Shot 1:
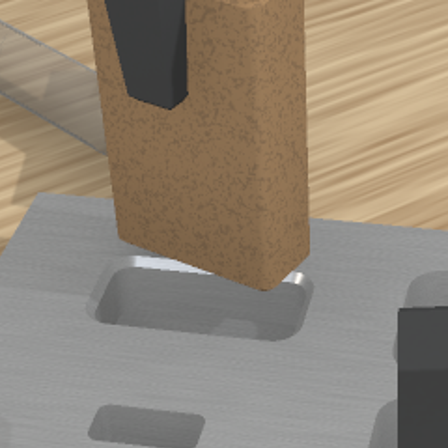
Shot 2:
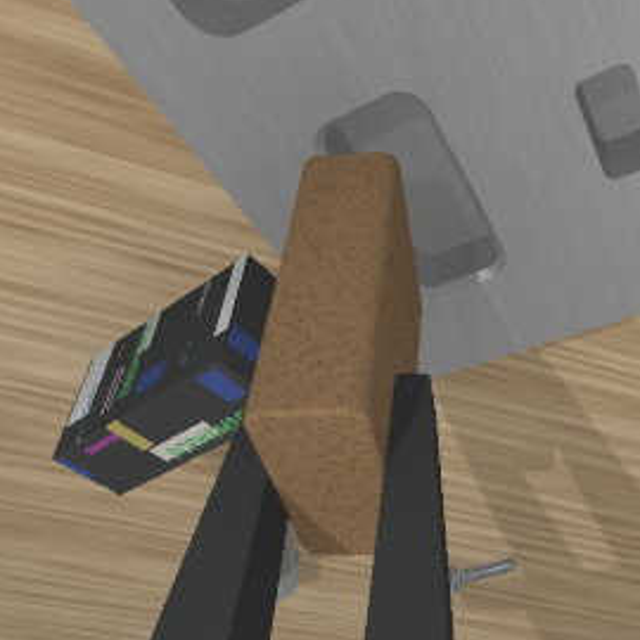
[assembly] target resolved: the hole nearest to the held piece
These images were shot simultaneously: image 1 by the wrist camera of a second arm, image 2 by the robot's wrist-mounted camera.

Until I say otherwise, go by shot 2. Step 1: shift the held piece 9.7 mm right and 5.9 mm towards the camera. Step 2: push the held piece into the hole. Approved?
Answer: No. Roll the held piece 21 degrees counterclockwise, as seen from its back end. Then make that move, and slide it straight in.
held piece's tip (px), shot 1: (213, 245)
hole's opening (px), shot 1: (200, 296)
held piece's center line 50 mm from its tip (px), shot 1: (197, 45)
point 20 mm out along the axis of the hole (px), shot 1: (193, 223)
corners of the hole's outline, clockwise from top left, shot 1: (116, 258), (309, 277), (290, 338), (87, 316)
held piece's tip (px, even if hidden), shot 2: (368, 241)
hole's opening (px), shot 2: (416, 207)
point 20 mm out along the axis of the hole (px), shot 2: (410, 267)
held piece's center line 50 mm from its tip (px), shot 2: (343, 415)
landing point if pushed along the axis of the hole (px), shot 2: (370, 223)
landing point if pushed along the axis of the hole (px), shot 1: (215, 268)
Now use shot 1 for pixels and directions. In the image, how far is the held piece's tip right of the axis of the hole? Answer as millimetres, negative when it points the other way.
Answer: 4.0
